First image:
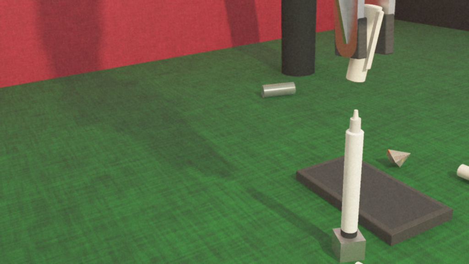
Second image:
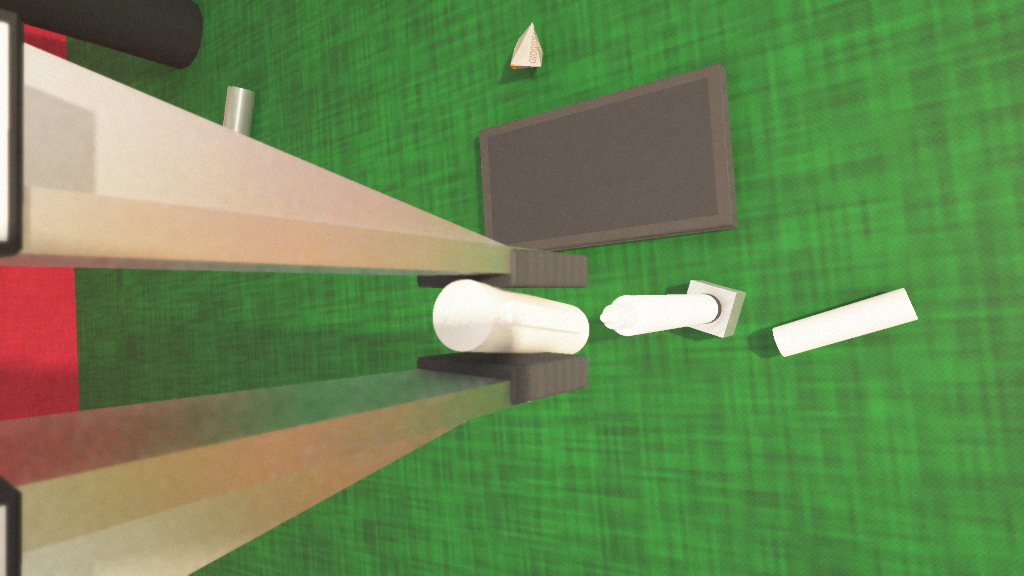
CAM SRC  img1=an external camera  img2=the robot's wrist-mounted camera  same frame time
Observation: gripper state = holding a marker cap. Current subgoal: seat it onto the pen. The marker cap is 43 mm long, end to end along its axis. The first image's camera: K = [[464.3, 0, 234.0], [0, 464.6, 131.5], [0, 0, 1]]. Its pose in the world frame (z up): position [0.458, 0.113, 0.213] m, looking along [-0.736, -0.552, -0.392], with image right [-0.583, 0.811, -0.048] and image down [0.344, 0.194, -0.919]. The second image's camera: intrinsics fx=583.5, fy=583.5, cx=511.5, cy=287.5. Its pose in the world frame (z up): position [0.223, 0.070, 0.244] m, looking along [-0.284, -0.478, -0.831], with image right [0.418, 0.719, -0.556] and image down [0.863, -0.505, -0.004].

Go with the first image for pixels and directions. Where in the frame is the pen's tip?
(356, 110)

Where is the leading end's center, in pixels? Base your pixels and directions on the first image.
(355, 79)

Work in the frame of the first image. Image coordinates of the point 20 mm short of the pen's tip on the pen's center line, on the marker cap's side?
(357, 79)

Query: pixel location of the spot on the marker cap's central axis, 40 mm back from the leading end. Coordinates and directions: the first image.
(370, 12)

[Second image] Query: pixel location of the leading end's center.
(565, 329)

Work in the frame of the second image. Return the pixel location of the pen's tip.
(604, 317)

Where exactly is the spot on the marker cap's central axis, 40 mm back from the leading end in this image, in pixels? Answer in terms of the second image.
(473, 316)

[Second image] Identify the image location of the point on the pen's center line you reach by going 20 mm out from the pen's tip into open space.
(566, 321)

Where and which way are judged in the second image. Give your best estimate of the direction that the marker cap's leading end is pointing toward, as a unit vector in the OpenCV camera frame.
[0.46, 0.12, 0.88]

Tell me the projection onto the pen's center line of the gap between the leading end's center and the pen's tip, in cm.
2.03 cm

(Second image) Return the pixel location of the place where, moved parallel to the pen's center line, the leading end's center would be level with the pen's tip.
(604, 325)

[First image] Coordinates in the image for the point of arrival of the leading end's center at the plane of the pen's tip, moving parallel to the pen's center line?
(353, 110)

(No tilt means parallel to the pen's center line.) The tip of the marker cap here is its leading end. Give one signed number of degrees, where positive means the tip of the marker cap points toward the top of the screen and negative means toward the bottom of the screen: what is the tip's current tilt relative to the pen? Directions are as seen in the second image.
-5.6

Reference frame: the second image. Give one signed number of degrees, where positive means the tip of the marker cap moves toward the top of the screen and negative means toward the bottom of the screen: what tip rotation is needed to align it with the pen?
5.6

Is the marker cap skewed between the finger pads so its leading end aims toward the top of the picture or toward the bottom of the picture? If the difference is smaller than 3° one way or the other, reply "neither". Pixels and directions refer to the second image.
Down

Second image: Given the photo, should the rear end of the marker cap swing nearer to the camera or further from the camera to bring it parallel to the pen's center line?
Further

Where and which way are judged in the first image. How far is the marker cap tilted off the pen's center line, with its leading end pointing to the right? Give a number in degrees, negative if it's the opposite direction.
-9.1

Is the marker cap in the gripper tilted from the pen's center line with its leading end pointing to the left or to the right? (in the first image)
Left
